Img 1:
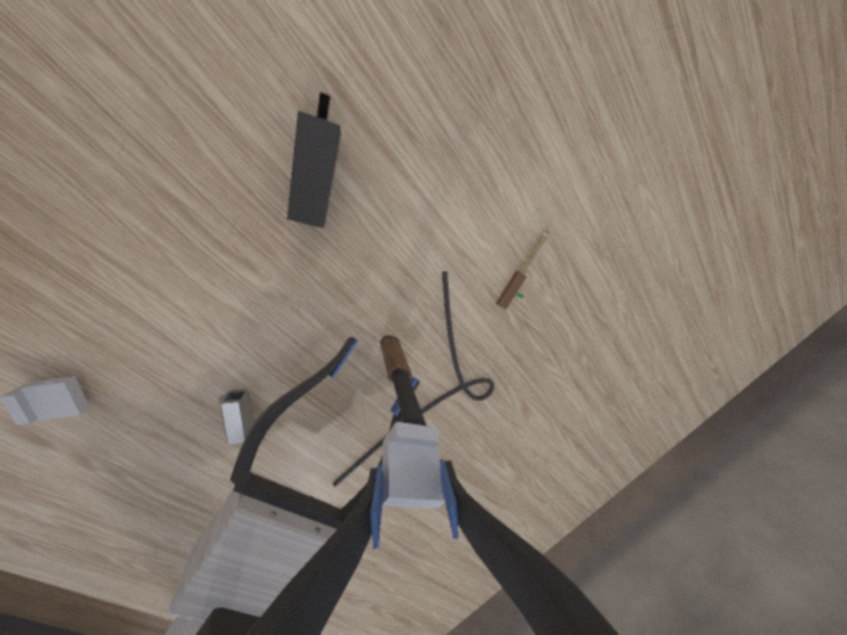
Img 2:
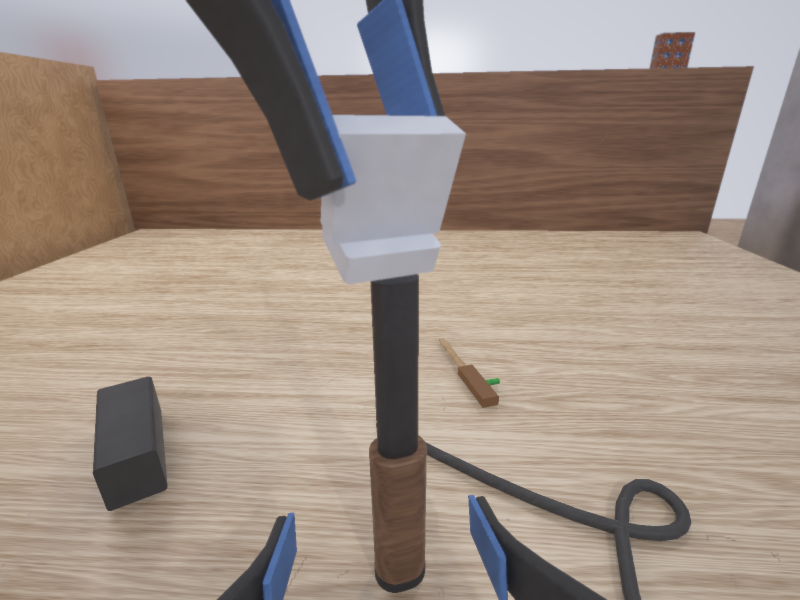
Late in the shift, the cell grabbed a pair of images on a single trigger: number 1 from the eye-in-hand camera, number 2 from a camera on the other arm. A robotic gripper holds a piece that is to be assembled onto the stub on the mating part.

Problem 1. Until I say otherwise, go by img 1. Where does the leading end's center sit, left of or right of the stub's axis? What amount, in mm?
4 mm left

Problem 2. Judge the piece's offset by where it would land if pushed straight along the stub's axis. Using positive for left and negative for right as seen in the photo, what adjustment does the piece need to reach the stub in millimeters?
-4 mm

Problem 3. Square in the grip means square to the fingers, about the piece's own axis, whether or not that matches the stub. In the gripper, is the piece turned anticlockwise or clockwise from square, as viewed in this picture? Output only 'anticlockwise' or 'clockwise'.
clockwise

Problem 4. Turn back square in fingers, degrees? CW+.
-24.4°

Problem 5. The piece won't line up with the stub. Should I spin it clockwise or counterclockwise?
Spin it 8.5° clockwise.

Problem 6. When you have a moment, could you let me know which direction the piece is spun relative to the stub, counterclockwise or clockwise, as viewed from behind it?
Counterclockwise

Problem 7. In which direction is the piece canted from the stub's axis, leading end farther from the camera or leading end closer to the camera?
closer

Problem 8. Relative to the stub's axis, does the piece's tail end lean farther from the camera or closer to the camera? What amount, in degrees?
19.2 degrees farther

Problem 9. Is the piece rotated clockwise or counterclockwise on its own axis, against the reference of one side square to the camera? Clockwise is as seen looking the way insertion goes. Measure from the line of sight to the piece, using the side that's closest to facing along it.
clockwise

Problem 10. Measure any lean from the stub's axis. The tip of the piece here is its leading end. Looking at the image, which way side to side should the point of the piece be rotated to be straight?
Left

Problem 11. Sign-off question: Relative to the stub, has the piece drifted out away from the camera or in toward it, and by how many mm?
In toward the camera, 3 mm
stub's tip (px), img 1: x=415, y=426
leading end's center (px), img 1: x=410, y=434
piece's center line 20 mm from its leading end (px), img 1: x=412, y=471
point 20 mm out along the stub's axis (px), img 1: x=423, y=451
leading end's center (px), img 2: x=377, y=253
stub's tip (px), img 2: x=394, y=277
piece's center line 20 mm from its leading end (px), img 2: x=387, y=185
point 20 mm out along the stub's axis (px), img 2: x=393, y=205
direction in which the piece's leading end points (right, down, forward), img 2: [-0.16, 0.72, 0.67]
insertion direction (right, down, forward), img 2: [0.01, 0.92, 0.39]
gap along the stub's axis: 8 mm
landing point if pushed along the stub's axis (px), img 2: x=378, y=280
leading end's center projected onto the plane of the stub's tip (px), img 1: x=407, y=425

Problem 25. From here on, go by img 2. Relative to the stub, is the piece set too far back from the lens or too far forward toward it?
Too far forward toward the lens, 2 mm.
